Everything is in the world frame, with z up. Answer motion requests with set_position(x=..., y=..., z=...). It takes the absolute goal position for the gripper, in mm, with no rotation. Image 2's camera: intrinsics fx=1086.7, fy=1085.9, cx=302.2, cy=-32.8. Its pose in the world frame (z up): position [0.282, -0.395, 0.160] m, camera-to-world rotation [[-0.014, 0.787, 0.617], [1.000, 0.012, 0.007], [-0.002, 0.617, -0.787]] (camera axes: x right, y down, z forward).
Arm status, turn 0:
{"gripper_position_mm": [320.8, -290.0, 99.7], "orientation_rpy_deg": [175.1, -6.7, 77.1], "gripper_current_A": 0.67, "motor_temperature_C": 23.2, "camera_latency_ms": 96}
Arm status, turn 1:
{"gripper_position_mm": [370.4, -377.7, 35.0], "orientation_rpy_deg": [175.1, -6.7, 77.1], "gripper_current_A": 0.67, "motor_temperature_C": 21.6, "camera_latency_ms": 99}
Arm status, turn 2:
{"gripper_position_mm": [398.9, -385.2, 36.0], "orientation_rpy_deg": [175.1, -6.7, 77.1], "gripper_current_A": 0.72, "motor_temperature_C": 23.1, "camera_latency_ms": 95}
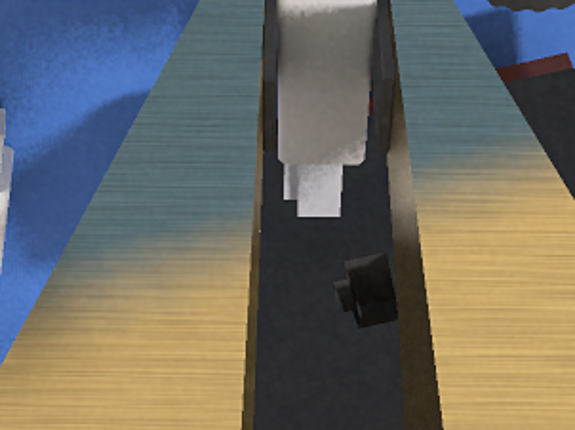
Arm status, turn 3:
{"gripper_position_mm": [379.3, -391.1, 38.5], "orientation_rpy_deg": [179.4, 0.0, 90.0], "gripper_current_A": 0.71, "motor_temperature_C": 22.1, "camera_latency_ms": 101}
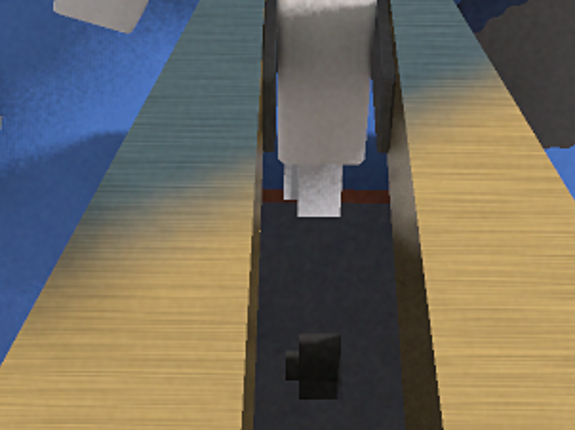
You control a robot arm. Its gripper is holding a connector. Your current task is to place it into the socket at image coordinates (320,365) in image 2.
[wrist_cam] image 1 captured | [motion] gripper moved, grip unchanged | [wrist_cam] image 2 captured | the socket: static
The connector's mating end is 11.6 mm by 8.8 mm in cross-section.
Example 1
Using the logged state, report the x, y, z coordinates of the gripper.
[379.3, -391.1, 38.5]
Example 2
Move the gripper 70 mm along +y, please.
set_position(x=379.3, y=-321.1, z=38.5)
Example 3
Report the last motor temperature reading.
22.1 C
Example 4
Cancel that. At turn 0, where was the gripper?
[320.8, -290.0, 99.7]
